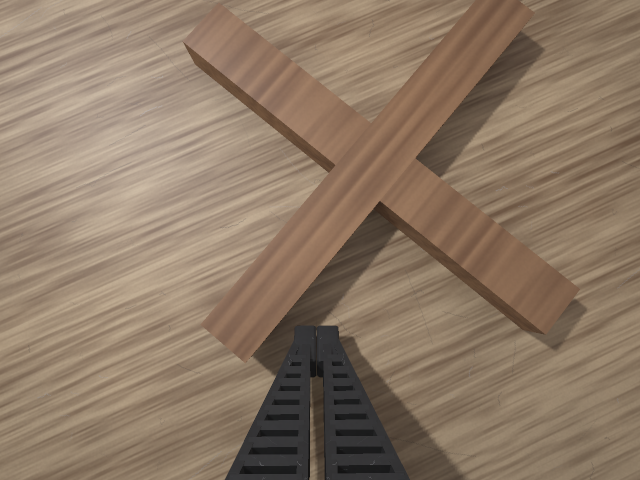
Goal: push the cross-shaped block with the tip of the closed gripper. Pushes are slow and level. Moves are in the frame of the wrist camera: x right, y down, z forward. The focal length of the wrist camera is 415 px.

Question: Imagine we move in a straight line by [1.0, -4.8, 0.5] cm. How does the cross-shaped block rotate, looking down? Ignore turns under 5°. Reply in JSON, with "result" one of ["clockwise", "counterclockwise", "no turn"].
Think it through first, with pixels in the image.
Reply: The push goes from [316, 333] to [345, 193].
In the image, it goes mostly up.
The center of mass is at [372, 167].
The push's line passes left of the center of mass.
Pushing up, left of the center of mass, turns it clockwise.
Answer: {"result": "clockwise"}
